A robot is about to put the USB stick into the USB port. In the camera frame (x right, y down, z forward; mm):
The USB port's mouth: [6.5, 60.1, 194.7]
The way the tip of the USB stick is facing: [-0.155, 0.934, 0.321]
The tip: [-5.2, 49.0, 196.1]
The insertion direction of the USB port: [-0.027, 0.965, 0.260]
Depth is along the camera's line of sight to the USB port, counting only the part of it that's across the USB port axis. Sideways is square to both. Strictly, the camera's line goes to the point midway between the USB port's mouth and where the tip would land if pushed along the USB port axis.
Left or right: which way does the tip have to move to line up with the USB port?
right
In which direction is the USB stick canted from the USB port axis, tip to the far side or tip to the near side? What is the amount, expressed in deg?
far side, 3.7 degrees
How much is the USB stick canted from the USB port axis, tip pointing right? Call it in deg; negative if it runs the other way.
-7.5
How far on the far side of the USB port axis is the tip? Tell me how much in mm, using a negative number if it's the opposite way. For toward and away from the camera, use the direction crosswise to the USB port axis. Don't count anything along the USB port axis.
4.0
